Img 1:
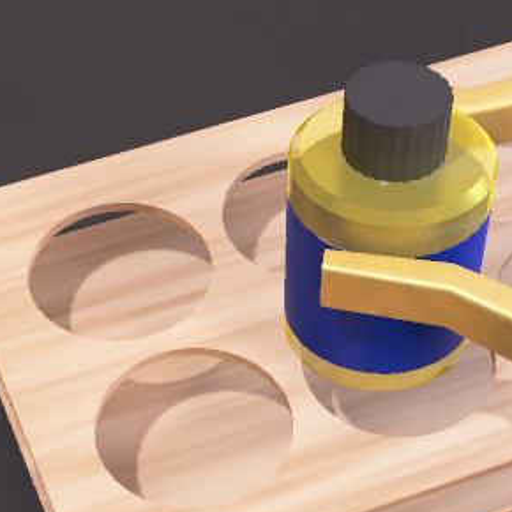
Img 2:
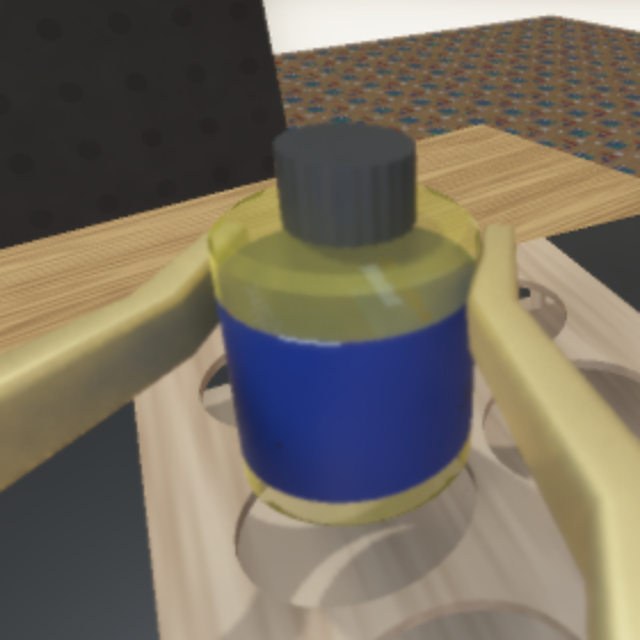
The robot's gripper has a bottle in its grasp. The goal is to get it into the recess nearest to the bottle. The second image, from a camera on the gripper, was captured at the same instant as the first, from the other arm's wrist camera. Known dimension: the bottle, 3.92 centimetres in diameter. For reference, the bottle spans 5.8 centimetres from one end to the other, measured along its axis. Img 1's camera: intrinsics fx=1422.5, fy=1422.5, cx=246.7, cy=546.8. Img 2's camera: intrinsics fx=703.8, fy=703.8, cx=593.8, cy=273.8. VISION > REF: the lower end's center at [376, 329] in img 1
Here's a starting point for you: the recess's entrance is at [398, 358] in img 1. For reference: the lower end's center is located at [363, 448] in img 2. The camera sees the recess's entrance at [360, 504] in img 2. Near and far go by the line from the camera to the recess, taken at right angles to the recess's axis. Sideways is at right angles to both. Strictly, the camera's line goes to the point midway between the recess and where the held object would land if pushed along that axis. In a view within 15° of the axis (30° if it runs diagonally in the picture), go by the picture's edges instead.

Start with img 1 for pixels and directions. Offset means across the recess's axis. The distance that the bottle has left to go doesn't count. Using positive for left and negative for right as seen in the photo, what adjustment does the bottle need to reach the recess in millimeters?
-5.4 mm
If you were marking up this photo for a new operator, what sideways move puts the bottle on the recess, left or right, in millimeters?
Right, 5.4 mm
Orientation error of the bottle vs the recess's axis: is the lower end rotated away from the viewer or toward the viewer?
toward
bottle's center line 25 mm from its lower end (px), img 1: [384, 238]
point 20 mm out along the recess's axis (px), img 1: [406, 296]
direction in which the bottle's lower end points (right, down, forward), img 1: [0.00, 0.60, 0.80]
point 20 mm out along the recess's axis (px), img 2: [344, 420]
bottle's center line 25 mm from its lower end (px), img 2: [357, 335]
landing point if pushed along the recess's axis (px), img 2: [368, 482]
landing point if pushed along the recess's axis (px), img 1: [373, 355]
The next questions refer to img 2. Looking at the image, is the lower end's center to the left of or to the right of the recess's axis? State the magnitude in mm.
2.1 mm right
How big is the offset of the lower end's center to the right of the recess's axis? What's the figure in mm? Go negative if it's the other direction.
2.1
